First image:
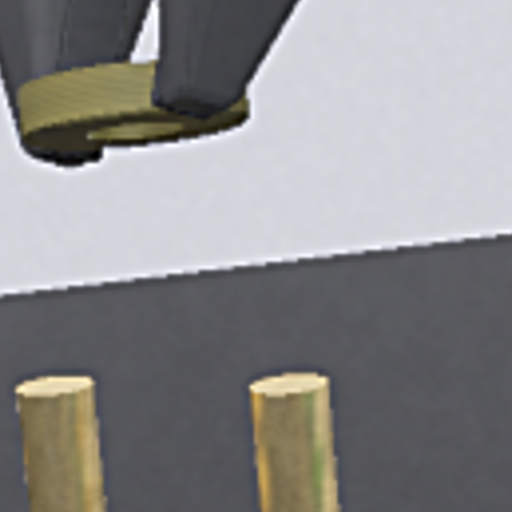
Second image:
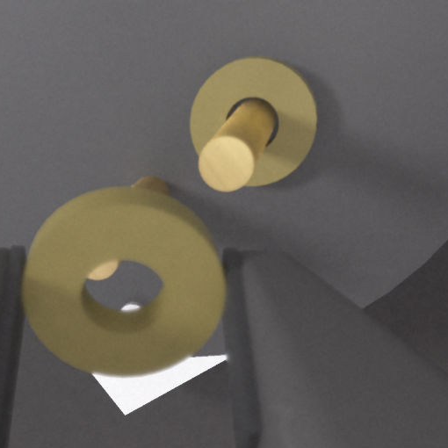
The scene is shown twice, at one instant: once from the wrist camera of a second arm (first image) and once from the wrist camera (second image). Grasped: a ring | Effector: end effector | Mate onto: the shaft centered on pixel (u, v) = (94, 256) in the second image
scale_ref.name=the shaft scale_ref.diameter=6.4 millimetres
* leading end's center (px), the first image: (136, 131)
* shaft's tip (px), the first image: (288, 384)
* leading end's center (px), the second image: (123, 275)
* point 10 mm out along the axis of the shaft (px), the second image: (69, 284)
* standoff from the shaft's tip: 0.0211 m
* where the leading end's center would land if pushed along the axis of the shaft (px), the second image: (169, 214)
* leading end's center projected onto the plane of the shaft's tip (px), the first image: (161, 382)

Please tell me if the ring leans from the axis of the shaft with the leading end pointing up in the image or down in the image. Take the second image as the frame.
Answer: up

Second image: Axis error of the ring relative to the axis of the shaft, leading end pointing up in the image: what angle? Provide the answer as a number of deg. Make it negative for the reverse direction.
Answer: 8

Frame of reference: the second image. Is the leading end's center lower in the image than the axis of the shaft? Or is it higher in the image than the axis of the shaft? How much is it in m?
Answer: higher, 0.0065 m
